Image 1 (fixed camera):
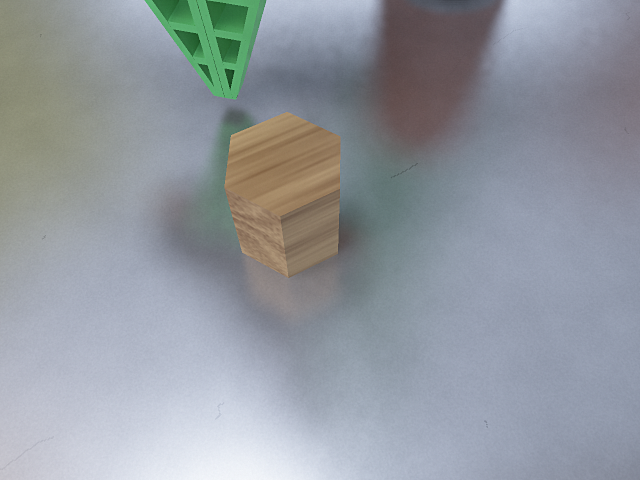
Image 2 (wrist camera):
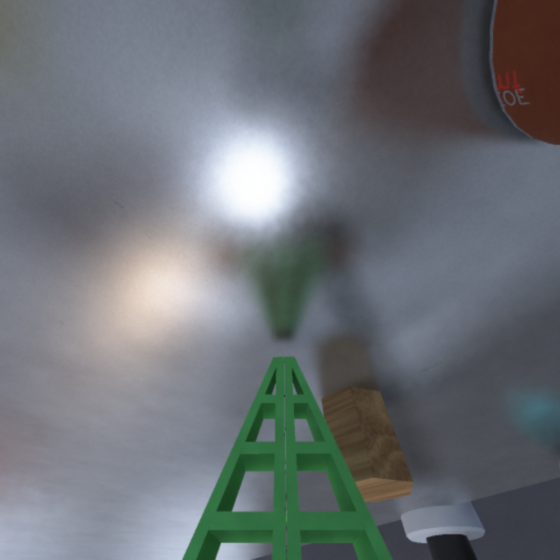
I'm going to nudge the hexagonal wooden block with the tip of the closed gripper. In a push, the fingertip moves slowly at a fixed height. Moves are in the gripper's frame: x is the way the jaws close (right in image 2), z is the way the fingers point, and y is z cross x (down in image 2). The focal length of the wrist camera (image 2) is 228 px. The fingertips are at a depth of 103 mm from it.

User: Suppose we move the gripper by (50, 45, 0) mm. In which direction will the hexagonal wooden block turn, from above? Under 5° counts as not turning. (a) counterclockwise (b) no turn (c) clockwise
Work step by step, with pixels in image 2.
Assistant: The push goes from (284, 362) to (372, 411).
In image 2, it goes mostly right.
The center of mass is at (360, 441). Projected to the push's height, it's at (354, 417).
The push's line passes above the center of mass.
Pushing right, above the center of mass, turns it clockwise.
Answer: c

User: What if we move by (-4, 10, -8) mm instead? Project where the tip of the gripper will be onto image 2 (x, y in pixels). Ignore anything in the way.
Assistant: (275, 391)
